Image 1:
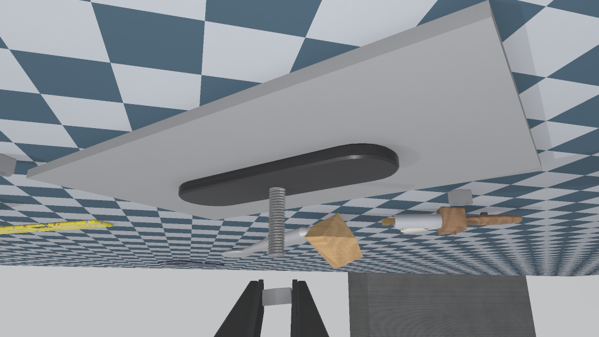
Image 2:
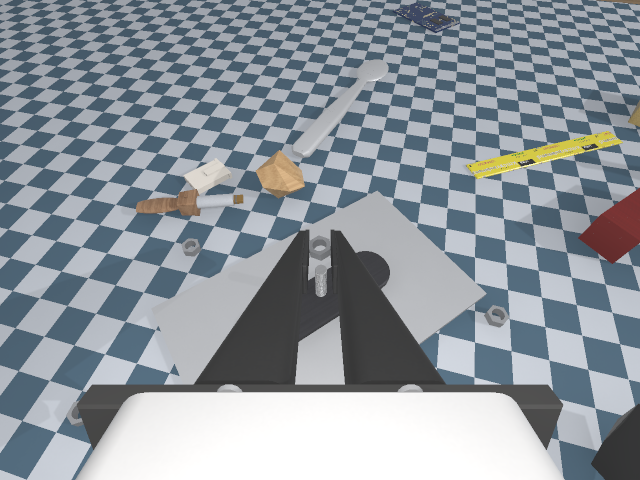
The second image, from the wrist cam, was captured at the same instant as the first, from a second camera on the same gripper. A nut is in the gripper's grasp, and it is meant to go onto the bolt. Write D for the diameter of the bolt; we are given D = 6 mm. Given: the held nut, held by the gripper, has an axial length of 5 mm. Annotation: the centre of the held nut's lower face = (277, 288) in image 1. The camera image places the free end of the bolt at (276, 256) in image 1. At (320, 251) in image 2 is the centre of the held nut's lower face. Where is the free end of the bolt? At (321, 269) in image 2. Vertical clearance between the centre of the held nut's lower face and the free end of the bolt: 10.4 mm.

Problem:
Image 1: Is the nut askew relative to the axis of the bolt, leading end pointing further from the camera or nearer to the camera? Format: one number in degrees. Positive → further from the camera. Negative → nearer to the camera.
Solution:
+1

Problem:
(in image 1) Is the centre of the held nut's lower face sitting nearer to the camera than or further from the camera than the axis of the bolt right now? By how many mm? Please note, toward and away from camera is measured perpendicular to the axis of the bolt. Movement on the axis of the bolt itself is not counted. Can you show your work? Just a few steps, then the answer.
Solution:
Image 1: leading end at (277, 288), bolt at (276, 256)
Image 2: leading end at (320, 251), bolt at (321, 269)
Let g be the gap along the axis, d the offset away from image 1's camera, and s the offset to the right in image 1
s ≈ 0.5 mm
In image 1 it looks 10.7 mm out along the axis: 0.99 g + 0.11 d = 10.7
In image 2 it looks 8.5 mm out along the axis: 0.52 g + 0.85 d + 0.04 s = 8.5
Solving: g = 10.4 mm, d = 3.6 mm
Answer: 3.6 mm further

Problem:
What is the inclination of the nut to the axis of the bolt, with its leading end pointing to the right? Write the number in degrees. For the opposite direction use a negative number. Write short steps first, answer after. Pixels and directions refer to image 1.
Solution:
Leading end at (277, 288)
10 mm back along its center line: (279, 320)
If it were straight, that would be at (276, 320)
The difference has a component of 2.6 px to the right
At about 3.03 px/mm, that's 2.6 / 3.03 = 0.9 mm
Its tail end leans asin(0.9 / 10) = 5° that way, so its leading end points to the left
Answer: -5

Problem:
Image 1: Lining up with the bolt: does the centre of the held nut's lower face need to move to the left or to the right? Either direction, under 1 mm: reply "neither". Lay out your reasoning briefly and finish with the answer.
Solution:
Leading end at (277, 288), bolt at (276, 256)
Gap along the axis ≈ 10.4 mm
Pushed straight on, it lands at (277, 257)
Its miss has a component of 1.4 px to the right
Scale that way ≈ 2.93 px/mm
Offset = 1.4 / 2.93 = 0.5 mm
Answer: neither
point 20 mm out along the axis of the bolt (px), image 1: (275, 319)
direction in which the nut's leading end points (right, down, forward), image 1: [-0.09, -0.94, 0.32]
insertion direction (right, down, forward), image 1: [0.00, -0.95, 0.32]
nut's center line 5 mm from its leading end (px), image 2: (319, 245)
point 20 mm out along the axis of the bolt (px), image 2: (321, 245)
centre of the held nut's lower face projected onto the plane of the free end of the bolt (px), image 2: (320, 263)

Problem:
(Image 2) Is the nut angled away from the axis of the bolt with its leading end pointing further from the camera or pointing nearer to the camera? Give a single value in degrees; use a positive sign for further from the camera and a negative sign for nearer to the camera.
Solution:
0
